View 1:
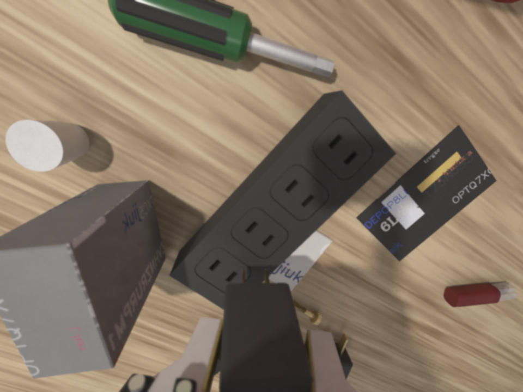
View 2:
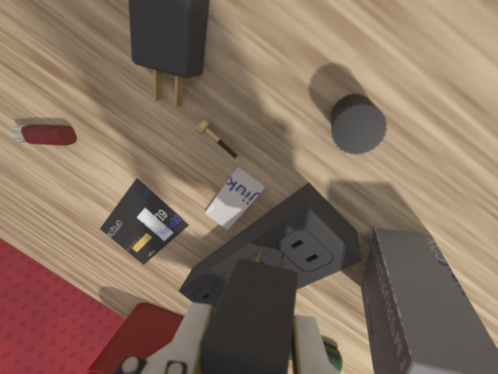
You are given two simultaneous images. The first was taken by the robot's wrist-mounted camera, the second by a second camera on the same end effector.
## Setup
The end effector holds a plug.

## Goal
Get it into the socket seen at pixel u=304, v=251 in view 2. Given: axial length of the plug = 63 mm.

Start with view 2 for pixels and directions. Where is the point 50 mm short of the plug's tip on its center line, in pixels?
(249, 338)
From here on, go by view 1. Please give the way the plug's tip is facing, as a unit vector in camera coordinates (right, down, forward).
[-0.09, -0.40, 0.91]
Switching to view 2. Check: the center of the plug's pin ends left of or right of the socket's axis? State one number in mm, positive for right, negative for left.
-17.8
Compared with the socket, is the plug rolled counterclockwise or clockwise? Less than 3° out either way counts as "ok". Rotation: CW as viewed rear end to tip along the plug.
counterclockwise
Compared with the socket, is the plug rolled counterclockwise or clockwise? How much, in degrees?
counterclockwise, 39.8°
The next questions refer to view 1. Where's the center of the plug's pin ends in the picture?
(254, 273)
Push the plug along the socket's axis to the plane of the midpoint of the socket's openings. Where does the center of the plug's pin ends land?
(253, 266)
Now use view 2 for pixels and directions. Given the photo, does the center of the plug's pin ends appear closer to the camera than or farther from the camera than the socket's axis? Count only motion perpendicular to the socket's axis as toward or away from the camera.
farther
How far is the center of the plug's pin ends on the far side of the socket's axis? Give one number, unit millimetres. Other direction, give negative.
3.1
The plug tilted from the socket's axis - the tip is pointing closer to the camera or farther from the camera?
farther
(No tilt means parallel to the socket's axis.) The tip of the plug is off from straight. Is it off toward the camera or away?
away
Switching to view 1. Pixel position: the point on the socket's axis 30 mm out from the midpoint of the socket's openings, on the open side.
(220, 310)
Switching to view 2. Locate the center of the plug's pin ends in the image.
(271, 255)
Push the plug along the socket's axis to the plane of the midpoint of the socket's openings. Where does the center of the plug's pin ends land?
(273, 248)
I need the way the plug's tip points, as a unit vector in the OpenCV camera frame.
[0.26, -0.40, 0.88]
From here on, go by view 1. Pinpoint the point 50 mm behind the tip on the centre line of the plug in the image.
(262, 362)
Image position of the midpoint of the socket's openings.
(223, 271)
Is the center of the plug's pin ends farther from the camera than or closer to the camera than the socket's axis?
closer
